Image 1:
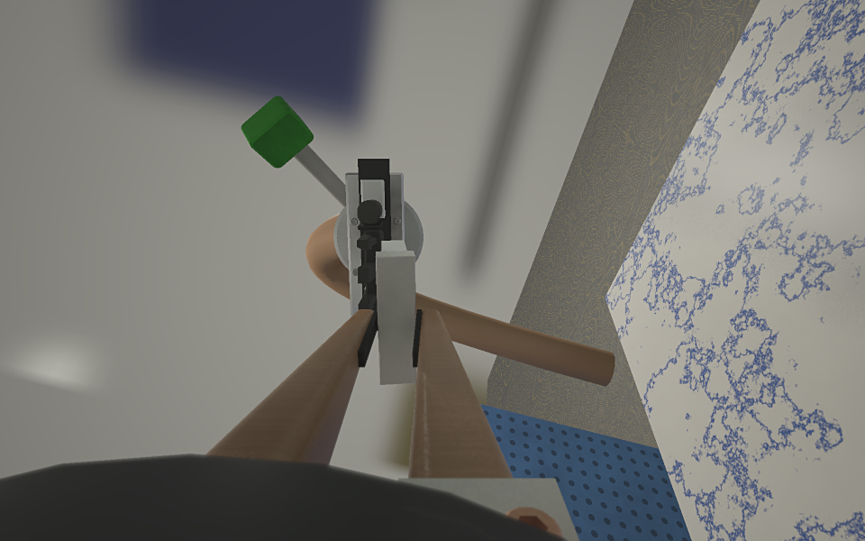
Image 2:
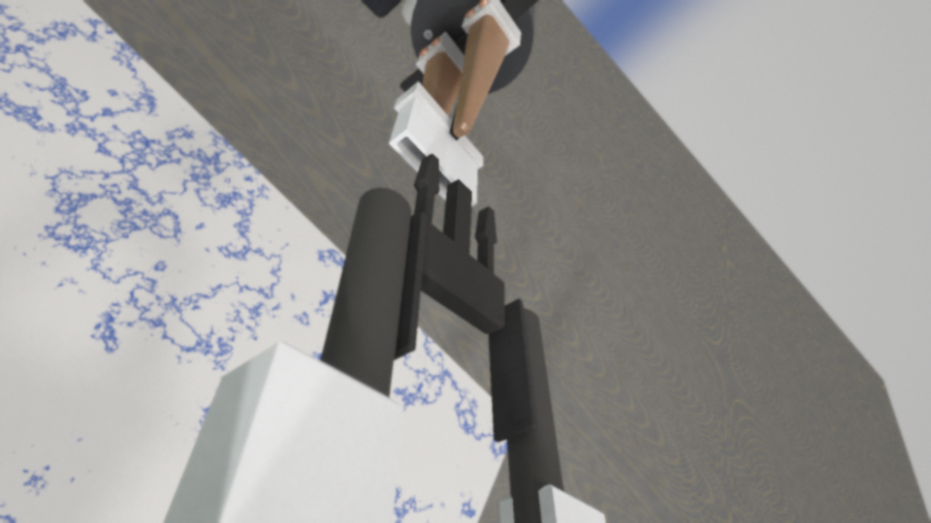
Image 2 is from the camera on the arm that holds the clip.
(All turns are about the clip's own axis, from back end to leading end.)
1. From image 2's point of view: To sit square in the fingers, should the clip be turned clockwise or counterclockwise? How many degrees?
0°
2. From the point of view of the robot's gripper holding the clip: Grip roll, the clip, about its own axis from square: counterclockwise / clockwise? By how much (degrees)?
0°
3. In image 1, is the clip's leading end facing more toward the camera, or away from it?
toward
